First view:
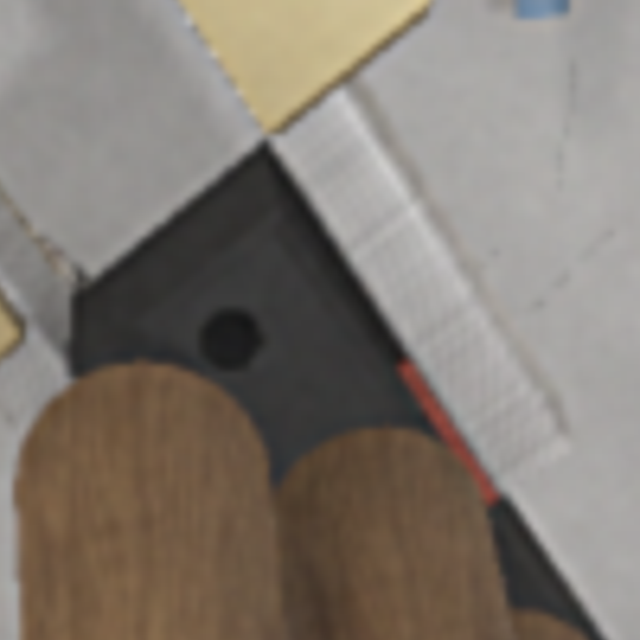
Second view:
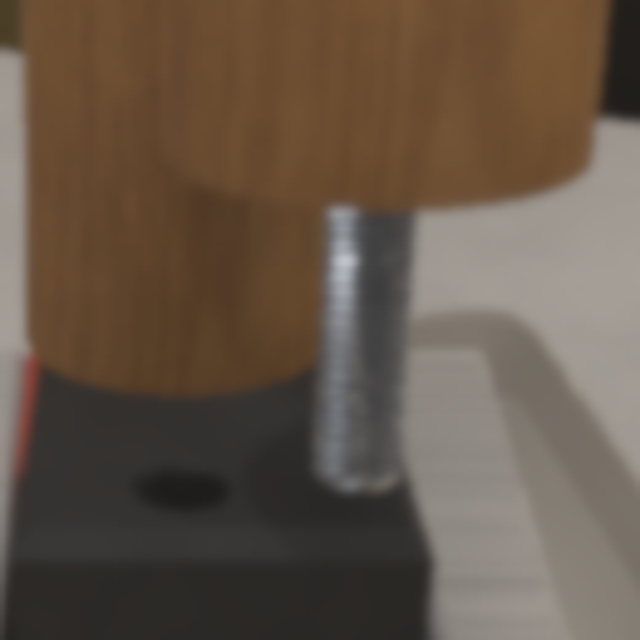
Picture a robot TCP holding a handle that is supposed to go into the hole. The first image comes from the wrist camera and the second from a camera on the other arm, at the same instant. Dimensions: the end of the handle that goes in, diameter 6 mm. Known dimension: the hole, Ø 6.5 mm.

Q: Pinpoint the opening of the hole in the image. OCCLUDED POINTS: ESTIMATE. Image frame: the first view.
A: (230, 342)

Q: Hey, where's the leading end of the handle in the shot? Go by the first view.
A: (136, 405)

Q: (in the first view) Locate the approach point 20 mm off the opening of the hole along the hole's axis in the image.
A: (239, 420)

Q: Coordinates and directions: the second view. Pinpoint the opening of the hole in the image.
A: (183, 486)

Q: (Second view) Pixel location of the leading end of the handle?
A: (357, 473)

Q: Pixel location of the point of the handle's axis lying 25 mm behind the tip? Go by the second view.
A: (378, 92)

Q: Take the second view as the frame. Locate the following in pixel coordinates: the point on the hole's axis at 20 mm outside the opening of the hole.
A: (186, 197)

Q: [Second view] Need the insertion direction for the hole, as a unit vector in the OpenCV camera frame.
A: [-0.02, 0.84, 0.55]

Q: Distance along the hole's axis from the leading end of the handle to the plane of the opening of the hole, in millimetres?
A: 1.8 mm

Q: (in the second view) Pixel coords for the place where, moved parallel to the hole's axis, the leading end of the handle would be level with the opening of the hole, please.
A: (355, 496)

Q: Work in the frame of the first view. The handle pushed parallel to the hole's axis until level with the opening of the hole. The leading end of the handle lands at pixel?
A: (136, 398)

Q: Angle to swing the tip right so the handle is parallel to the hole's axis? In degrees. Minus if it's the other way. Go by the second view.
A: -1

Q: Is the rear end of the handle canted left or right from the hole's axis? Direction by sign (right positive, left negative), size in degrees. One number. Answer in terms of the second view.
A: -1

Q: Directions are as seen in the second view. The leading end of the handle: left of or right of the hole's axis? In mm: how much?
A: right, 11.9 mm

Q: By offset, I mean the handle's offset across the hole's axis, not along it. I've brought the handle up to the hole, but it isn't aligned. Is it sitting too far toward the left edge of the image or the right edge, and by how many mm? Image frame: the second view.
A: The right edge, 11.9 mm
